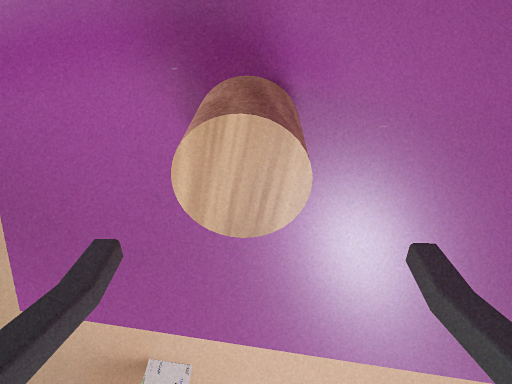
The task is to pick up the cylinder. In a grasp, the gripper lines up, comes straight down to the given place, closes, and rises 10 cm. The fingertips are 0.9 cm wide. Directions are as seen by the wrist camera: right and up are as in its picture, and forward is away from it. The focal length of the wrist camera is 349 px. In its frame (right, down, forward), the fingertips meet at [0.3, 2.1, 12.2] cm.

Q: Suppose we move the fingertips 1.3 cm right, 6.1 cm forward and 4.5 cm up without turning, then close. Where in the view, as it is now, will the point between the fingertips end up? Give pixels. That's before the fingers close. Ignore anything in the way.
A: [285, 146]

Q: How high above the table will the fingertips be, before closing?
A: 3.6 cm

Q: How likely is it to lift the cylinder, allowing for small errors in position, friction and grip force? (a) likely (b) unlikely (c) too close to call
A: b

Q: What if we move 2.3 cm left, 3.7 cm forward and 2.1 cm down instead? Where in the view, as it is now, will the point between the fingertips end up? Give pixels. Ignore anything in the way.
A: [211, 283]

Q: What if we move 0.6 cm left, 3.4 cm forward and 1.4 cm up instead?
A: [247, 208]

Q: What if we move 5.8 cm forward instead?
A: [260, 232]

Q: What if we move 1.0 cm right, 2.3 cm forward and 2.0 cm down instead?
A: [285, 290]
